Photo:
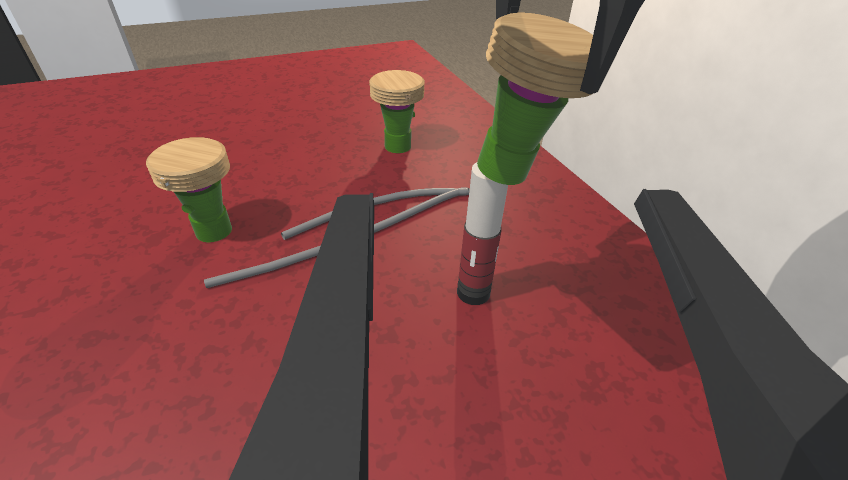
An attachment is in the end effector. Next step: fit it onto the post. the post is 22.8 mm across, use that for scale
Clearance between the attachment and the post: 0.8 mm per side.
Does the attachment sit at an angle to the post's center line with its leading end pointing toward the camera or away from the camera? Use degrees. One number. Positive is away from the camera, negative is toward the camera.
2.6
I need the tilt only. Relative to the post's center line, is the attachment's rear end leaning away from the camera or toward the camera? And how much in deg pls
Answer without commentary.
2.6° toward
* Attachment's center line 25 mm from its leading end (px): (516, 131)
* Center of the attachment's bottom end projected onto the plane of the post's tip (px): (500, 178)
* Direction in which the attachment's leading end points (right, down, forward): [-0.19, 0.68, 0.71]
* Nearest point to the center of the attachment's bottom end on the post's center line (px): (492, 160)
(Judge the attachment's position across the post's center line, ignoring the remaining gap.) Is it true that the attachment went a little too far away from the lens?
No
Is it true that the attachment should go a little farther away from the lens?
Yes
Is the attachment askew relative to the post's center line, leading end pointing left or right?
Left
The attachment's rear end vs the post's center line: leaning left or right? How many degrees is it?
10.5° right
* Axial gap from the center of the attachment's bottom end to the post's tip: 6 mm
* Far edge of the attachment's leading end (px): (503, 155)
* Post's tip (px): (491, 169)
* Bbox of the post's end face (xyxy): [471, 159, 510, 180]
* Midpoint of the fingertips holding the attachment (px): (541, 71)
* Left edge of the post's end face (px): (472, 167)
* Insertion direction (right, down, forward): [-0.02, 0.75, 0.66]
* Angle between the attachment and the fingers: 11.7°
